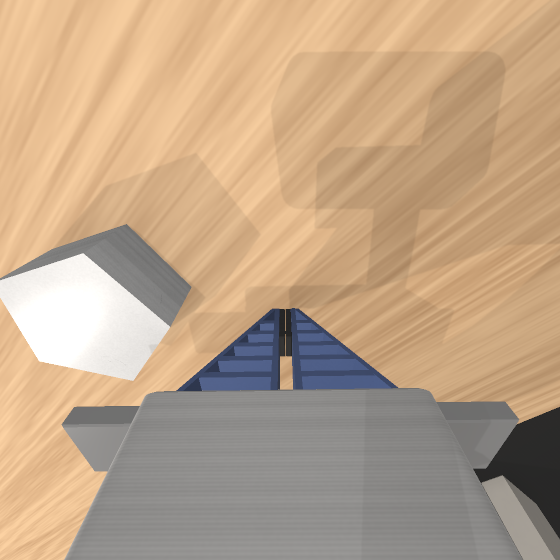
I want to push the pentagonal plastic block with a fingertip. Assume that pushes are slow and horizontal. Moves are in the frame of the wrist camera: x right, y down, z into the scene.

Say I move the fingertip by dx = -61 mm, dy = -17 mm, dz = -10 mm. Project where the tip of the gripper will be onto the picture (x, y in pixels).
(142, 281)

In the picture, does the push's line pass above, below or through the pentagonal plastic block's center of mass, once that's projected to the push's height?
Above it

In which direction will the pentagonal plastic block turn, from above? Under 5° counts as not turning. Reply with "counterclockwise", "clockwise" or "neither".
counterclockwise

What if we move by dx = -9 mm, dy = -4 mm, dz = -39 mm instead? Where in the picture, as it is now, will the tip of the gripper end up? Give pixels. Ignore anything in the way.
(260, 323)
